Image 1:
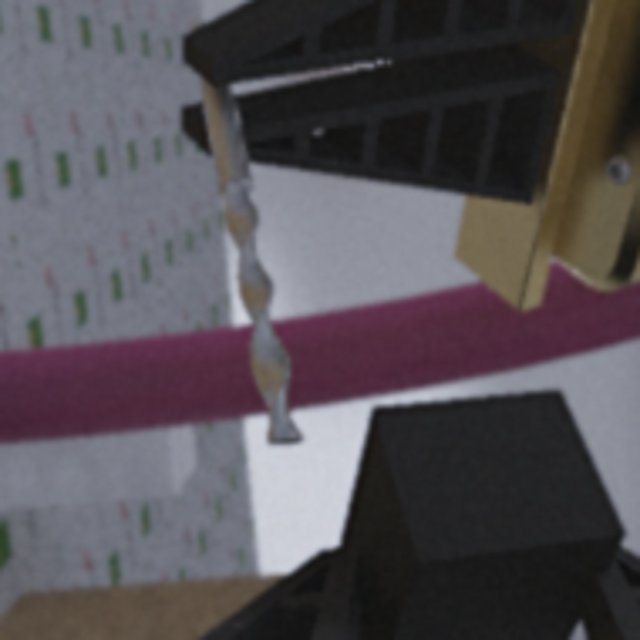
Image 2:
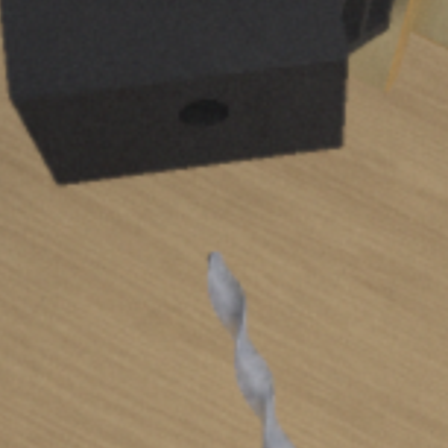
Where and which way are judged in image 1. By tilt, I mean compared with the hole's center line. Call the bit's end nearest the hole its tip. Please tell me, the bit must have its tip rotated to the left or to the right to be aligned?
To the right.
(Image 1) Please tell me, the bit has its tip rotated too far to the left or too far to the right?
Too far to the left.
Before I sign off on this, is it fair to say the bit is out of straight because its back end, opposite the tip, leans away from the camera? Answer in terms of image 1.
No
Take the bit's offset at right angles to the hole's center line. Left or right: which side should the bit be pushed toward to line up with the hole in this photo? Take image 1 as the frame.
right
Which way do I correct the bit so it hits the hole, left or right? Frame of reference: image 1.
right
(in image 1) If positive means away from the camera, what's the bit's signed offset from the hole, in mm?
-3.7 mm
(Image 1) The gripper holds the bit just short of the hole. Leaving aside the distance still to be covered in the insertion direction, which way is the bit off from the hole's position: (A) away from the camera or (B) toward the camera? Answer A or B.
B
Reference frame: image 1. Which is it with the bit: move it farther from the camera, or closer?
Move it farther from the camera, 3.7 mm.
